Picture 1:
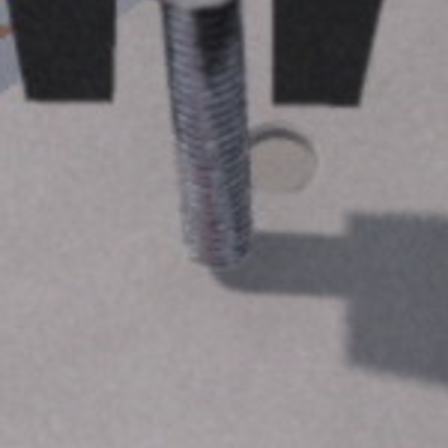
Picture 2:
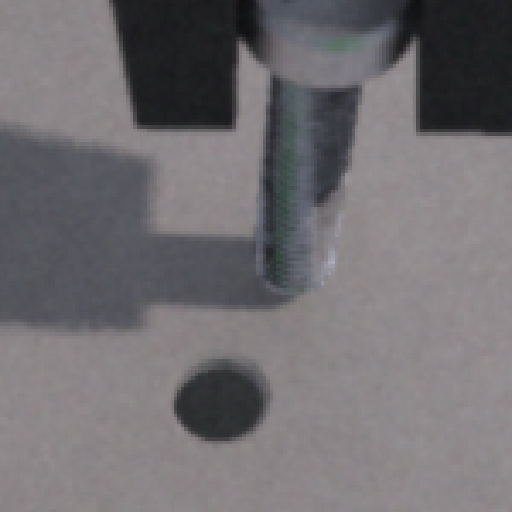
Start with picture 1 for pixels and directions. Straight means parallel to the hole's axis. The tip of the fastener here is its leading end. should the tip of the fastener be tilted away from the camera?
yes

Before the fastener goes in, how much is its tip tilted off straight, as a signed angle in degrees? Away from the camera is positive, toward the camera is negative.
-4°

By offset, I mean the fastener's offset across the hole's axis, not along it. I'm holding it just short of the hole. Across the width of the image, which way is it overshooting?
To the left.

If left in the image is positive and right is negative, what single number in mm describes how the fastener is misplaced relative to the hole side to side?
+4.7 mm

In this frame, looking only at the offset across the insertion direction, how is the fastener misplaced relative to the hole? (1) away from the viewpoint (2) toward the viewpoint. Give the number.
2

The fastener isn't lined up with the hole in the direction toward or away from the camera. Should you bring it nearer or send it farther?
Farther

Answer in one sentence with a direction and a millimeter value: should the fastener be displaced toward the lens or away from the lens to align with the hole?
It should be displaced 9.9 mm away from the lens.

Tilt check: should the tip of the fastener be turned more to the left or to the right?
left

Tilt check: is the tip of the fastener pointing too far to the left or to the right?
right

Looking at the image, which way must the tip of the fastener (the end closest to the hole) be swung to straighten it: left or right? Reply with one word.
left
